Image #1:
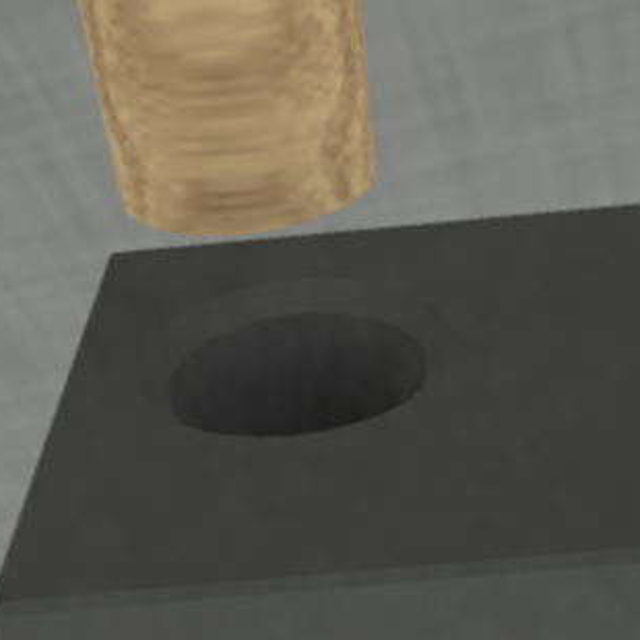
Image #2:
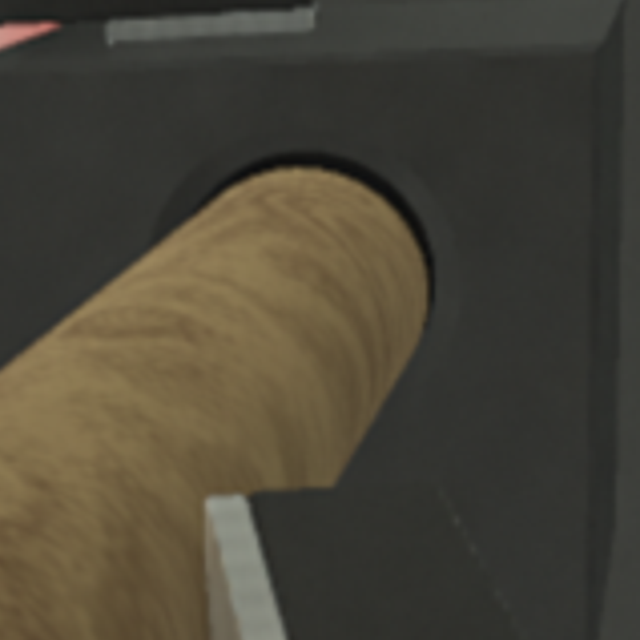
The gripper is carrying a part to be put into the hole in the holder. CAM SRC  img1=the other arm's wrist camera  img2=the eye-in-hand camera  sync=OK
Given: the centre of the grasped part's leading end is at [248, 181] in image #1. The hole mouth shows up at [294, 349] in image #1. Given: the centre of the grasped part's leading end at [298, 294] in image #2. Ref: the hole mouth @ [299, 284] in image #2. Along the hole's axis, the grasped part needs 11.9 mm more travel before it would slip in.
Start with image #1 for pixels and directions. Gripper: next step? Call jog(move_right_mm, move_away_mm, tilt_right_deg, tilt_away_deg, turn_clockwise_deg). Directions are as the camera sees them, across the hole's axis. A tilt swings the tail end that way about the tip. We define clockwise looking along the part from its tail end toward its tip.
jog(1.5, -2.1, 0, 1, 0)
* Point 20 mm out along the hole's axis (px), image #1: [254, 64]
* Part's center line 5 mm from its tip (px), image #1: [237, 107]
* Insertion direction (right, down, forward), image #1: [0.09, 0.80, 0.60]
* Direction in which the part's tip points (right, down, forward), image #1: [0.08, 0.79, 0.61]
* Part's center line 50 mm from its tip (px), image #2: [116, 502]
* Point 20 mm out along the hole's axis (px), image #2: [248, 344]
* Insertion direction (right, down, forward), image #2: [0.35, -0.28, 0.90]
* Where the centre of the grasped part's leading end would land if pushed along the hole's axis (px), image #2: [325, 261]
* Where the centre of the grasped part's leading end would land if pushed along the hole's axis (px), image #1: [271, 338]
